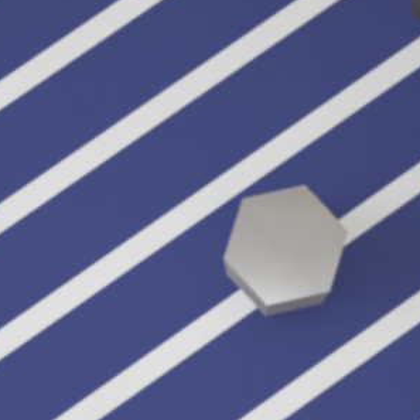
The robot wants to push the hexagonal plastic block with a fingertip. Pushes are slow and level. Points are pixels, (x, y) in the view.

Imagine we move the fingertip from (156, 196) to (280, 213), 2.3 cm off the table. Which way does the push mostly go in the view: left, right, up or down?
right

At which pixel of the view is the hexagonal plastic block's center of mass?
(284, 254)

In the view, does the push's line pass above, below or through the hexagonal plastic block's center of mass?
Above it

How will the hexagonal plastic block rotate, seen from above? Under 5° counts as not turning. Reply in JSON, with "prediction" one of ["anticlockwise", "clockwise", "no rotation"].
{"prediction": "clockwise"}
